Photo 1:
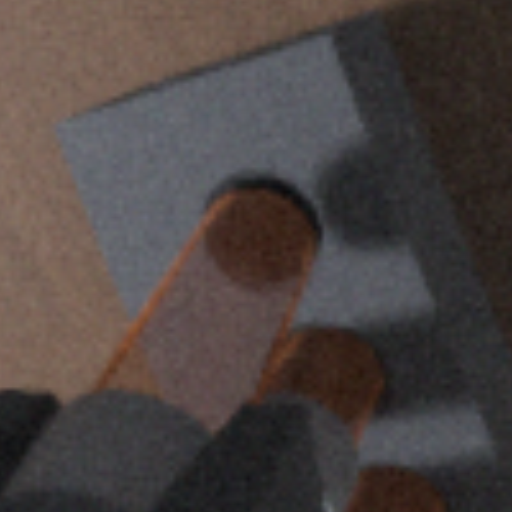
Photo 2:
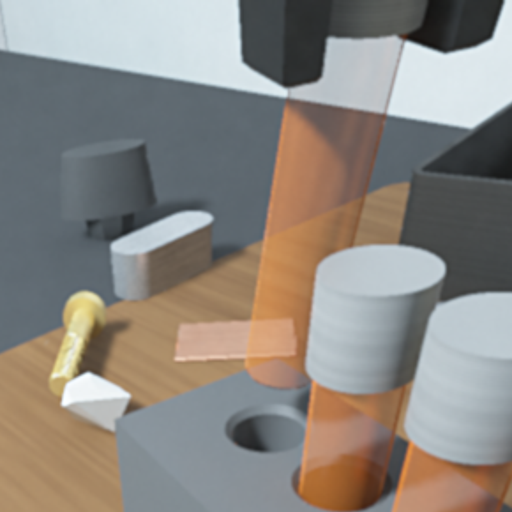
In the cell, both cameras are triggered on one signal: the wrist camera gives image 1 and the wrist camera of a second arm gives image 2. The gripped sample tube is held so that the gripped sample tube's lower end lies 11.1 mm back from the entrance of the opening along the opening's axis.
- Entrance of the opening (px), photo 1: [264, 232]
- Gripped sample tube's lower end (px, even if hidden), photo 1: [259, 240]
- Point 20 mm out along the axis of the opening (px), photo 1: [220, 279]
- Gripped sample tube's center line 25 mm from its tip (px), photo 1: [213, 330]
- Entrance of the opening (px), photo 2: [268, 427]
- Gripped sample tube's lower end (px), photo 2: [281, 370]
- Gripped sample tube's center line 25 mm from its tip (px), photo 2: [309, 238]
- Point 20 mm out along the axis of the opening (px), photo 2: [276, 333]
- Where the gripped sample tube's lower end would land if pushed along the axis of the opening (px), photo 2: [277, 419]
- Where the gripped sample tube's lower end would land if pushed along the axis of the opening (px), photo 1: [282, 216]
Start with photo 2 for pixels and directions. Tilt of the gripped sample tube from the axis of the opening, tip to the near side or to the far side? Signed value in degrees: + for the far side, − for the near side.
4
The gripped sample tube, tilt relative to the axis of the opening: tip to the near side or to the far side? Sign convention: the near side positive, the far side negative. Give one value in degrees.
-4
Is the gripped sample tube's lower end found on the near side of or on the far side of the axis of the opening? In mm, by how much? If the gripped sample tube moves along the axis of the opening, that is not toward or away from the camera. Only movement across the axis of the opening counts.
3 mm to the far side
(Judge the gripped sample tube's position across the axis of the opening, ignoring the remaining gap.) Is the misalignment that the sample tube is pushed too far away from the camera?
Yes
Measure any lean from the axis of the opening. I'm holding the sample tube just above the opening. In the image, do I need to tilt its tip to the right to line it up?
Yes
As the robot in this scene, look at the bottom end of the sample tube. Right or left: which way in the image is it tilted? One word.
left
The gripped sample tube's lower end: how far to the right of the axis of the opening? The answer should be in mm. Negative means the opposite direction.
2
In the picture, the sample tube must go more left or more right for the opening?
More left
